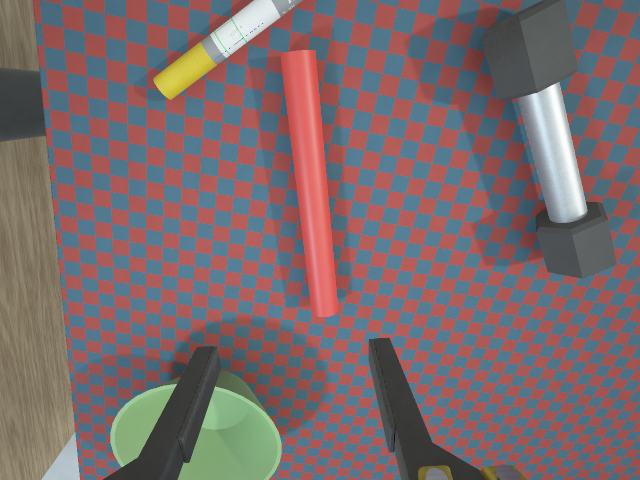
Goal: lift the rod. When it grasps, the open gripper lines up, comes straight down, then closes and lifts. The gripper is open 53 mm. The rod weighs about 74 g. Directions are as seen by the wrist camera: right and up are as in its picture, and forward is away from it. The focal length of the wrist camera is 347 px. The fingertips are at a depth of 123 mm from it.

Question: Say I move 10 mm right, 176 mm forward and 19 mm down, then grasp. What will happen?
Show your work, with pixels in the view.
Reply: Open fingertips: (289, 310) and (351, 307)
Their height above the table: 12 mm
Way in: clear.
The fingers overlap it by 11 mm from their tips.
Width at the pads: 22 mm
Once gripped, the pads press on it about 5° from head-on.
Weight: about 74 g
Center of mass: (313, 199), 97 mm horizontally from the middle of where it's gripped
The pads can hold that.
Answer: It's held firmly, and lifts cleanly.

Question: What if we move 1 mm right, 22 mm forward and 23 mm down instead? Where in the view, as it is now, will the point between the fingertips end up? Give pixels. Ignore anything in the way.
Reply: (300, 391)

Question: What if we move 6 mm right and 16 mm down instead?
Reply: (311, 398)

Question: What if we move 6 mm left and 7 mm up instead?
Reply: (276, 334)
